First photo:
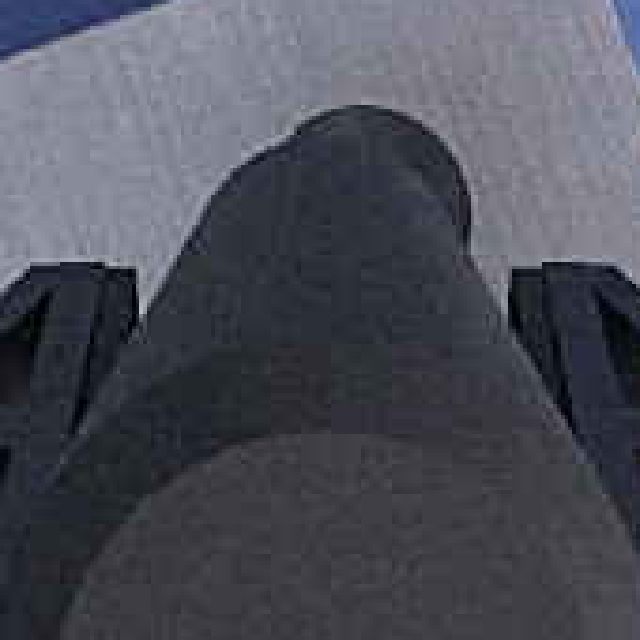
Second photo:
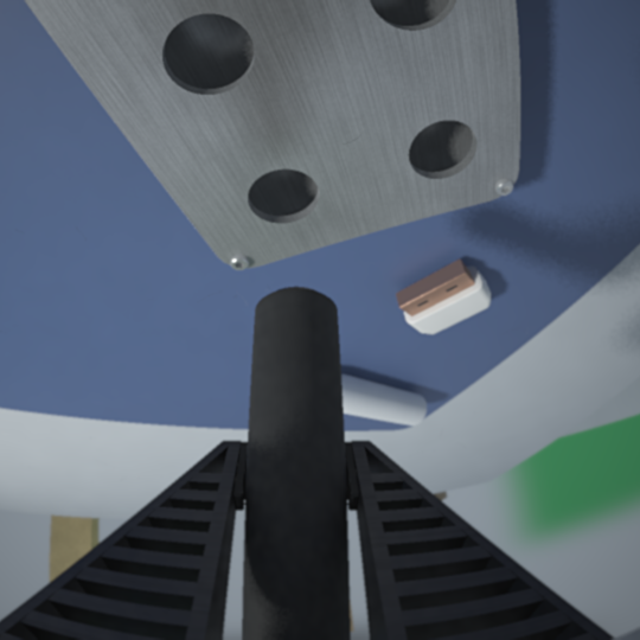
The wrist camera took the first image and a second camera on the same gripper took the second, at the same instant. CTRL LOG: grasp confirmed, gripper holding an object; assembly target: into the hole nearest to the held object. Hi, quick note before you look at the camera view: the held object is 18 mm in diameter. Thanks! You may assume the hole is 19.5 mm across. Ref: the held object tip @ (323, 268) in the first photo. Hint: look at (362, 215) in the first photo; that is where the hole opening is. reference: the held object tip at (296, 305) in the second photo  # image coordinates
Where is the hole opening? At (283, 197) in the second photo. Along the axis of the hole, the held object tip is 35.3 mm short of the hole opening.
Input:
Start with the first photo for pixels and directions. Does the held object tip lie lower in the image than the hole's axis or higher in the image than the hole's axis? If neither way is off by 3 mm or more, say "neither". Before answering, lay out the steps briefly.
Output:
Leading end at (323, 268), hole at (362, 215)
Gap along the axis ≈ 35.3 mm
Pushed straight in, it lands at (359, 204)
Its miss has a component of 11.0 px up in the image
Scale that way ≈ 11.49 px/mm
Offset = 11.0 / 11.49 = 1.0 mm
=> neither
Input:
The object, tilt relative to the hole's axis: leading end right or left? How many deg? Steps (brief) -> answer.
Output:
Leading end at (323, 268)
50 mm back along its center line: (323, 491)
If it were straight, that would be at (202, 487)
The difference has a component of 120.9 px right
At about 26.91 px/mm, that's 120.9 / 26.91 = 4.5 mm
Its tail end leans asin(4.5 / 50) = 5° that way, so its leading end points left
=> left, 5°
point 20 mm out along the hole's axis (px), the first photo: (345, 249)
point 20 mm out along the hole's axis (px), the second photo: (289, 251)
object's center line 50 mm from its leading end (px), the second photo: (296, 546)
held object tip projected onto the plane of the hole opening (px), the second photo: (284, 200)
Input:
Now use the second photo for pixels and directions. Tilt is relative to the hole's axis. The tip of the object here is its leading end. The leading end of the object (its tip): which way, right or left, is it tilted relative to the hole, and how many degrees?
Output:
Right, 5°
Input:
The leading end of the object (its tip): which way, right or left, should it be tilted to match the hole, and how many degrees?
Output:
Left, 5°
